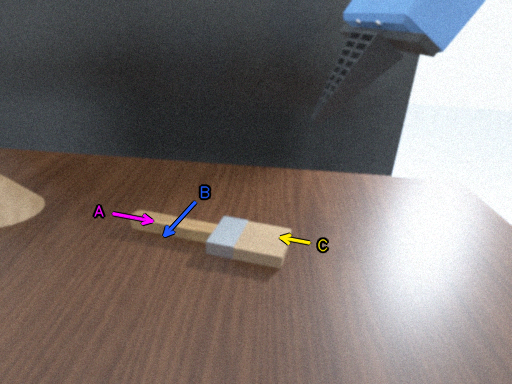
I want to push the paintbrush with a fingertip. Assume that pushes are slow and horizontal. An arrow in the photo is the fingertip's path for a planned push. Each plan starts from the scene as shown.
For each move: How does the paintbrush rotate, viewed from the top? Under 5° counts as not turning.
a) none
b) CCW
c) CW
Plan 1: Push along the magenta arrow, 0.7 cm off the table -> a
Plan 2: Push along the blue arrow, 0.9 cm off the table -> b
